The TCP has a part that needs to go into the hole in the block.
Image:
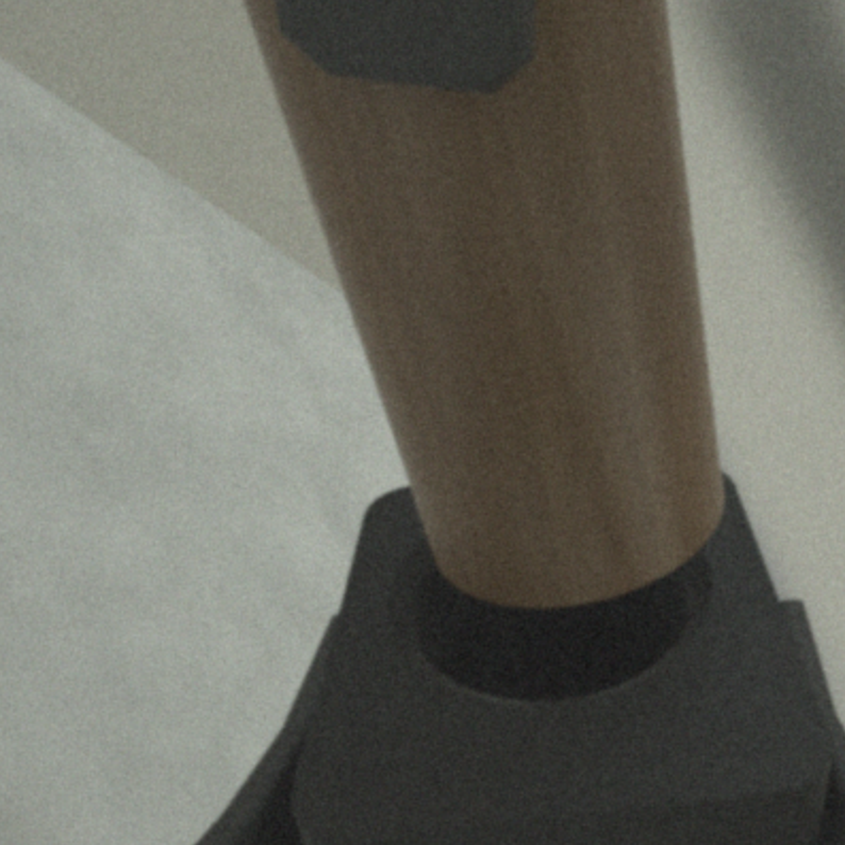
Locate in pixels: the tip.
[577, 510]

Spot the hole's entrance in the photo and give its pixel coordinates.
[551, 580]

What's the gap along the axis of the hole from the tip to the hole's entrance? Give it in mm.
9 mm

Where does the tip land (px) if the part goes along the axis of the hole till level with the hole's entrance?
[582, 584]

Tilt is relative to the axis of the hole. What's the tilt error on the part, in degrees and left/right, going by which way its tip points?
7° right

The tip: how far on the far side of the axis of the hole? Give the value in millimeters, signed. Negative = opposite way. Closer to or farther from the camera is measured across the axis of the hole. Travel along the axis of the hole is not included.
-1

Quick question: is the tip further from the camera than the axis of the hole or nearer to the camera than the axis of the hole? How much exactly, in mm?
1 mm nearer

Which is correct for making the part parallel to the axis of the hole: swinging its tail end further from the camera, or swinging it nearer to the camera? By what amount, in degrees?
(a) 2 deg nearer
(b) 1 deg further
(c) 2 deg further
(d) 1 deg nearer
a
